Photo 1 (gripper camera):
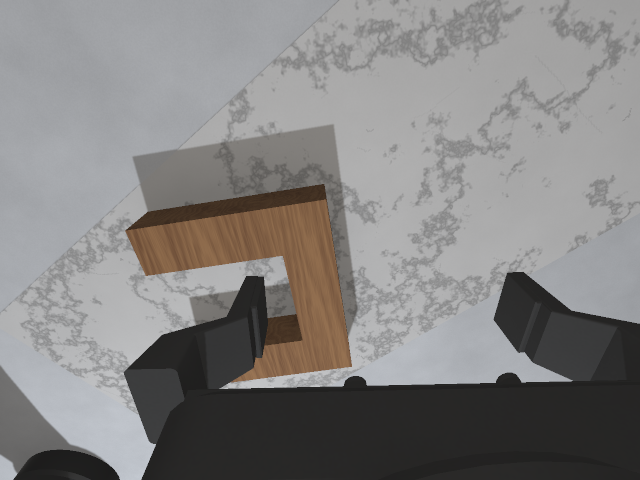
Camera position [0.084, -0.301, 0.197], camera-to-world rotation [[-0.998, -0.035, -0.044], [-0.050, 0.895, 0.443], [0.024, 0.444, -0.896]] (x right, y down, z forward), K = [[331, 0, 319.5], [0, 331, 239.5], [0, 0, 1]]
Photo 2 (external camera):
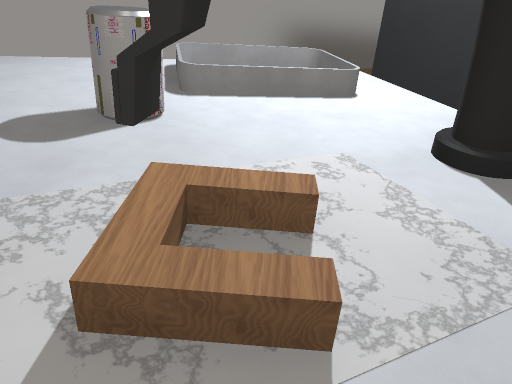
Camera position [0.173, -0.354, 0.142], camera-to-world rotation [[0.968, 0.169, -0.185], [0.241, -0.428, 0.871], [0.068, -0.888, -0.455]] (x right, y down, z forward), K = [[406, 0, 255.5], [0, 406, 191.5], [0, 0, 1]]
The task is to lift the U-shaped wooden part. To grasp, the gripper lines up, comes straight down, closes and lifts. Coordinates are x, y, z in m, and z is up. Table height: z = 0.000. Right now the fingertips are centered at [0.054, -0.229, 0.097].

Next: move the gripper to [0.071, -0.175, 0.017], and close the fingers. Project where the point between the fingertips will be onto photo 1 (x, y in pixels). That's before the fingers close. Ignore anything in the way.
[324, 290]

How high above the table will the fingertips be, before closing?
0.017 m

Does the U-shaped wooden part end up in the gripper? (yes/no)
yes

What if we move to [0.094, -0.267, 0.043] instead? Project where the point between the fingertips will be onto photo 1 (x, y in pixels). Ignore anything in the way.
[286, 156]

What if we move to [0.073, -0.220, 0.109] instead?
[334, 338]
